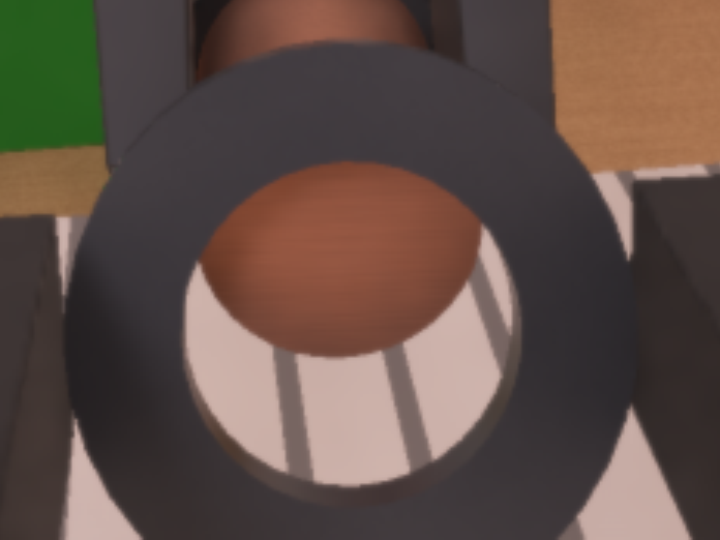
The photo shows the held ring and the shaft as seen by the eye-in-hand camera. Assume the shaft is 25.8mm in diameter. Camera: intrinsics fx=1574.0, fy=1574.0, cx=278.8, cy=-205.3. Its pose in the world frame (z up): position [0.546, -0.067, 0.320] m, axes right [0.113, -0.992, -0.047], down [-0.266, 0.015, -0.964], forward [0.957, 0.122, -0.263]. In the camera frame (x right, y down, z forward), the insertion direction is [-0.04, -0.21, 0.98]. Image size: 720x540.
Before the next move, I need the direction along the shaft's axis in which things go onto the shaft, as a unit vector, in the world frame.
[0.99, 0.16, -0.05]
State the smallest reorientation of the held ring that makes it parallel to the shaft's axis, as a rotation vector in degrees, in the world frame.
[2, -15, 0]
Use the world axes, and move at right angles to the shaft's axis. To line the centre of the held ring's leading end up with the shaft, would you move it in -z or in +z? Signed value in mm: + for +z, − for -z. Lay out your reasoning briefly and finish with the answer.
Move right ≈ 0.5 mm, along [0.16, -0.98, 0.11]
Move away from the camera ≈ -5.1 mm, along [-0.03, -0.11, -0.99]
z: 0.5 × 0.11 + -5.1 × -0.99 = 5.1 mm
Answer: 5.1
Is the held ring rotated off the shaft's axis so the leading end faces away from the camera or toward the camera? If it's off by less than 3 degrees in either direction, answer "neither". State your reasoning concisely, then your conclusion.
If it were straight, the held ring would be seen about 31° from end-on
It's seen about 16° from end-on
Its back end leans 31 - 16 = 15° toward the camera, so its leading end points away from the camera
Answer: Away
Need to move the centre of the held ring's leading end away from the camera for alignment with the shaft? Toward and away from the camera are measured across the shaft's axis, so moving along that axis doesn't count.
No
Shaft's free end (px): (339, 227)
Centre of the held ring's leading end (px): (348, 317)
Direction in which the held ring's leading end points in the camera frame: [-0.02, 0.05, 1.00]
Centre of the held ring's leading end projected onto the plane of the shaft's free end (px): (342, 279)
